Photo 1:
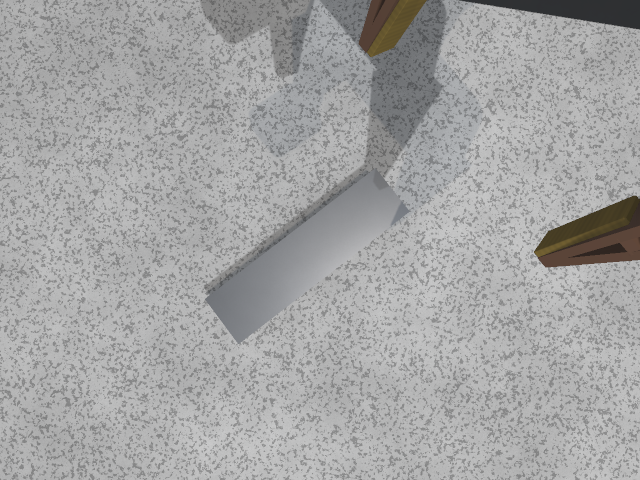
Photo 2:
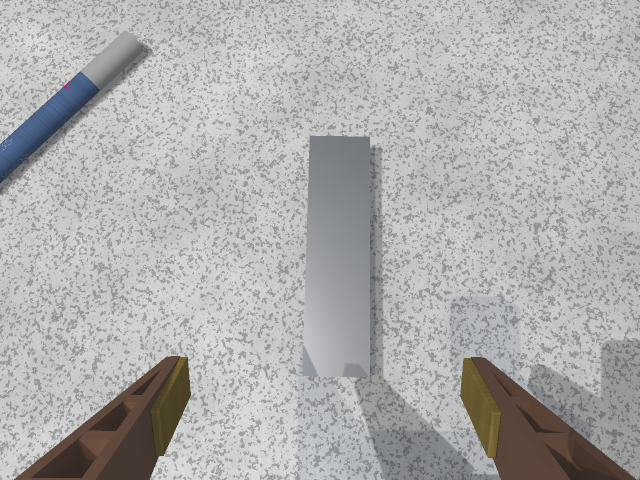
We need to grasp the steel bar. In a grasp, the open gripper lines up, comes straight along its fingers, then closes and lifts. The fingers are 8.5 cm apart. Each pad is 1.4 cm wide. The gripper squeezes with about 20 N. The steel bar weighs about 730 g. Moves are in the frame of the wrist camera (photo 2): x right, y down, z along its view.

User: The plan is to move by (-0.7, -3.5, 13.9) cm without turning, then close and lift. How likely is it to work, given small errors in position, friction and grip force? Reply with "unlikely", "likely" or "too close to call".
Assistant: likely

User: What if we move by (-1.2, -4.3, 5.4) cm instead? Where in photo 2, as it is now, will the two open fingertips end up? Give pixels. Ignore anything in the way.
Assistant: (194, 238) and (394, 238)

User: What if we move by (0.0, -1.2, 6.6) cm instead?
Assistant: (228, 309) and (418, 309)

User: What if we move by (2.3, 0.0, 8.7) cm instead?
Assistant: (283, 327) and (457, 327)

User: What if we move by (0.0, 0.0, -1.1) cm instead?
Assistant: (179, 386) and (472, 387)
